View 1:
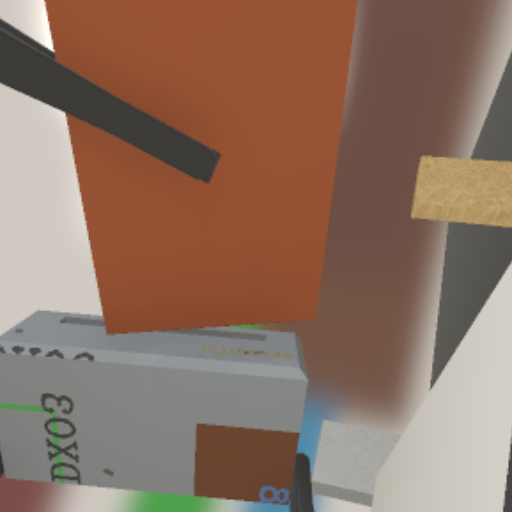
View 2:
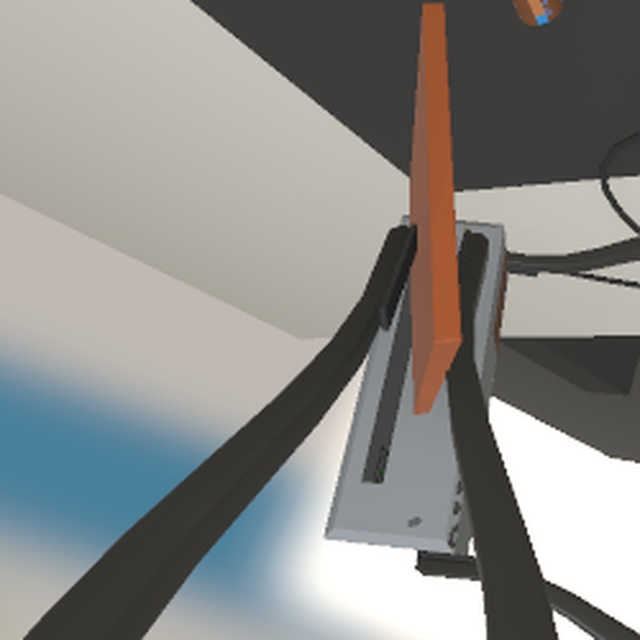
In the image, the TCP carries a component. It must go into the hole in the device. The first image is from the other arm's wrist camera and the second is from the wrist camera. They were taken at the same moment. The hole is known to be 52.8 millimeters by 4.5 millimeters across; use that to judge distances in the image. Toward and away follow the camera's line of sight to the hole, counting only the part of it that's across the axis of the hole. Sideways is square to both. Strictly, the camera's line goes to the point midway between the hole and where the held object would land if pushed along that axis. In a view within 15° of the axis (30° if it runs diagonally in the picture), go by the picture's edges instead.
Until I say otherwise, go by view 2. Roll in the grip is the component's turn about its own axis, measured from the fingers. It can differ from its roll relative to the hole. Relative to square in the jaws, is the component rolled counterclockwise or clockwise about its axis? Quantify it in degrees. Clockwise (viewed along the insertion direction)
Counterclockwise, 13 degrees
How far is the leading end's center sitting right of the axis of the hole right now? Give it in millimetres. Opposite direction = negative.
9
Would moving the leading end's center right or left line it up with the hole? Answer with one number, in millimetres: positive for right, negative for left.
-9
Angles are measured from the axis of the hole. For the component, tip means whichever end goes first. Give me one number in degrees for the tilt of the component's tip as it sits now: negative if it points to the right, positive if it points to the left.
+7°
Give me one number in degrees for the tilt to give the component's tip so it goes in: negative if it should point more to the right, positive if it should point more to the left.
-7°
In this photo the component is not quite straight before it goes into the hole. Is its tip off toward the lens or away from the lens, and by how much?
Away from the lens, 9°
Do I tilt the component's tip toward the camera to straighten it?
Yes.
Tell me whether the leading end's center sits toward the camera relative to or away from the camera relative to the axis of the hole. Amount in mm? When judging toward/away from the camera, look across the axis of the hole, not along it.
Away, 9 mm
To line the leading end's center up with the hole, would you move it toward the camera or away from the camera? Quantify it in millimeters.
Toward, 9 mm
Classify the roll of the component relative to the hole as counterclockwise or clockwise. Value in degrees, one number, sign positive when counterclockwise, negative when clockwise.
13
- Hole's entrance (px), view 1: (163, 328)
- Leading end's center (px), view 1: (213, 324)
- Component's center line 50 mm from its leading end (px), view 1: (208, 86)
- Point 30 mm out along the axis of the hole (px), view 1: (164, 204)
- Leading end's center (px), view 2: (418, 296)
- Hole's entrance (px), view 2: (400, 354)
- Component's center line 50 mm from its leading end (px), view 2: (430, 216)
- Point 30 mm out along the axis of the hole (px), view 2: (373, 311)
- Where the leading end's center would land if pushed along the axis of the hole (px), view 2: (420, 301)
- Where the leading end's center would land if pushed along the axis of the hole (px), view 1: (212, 335)
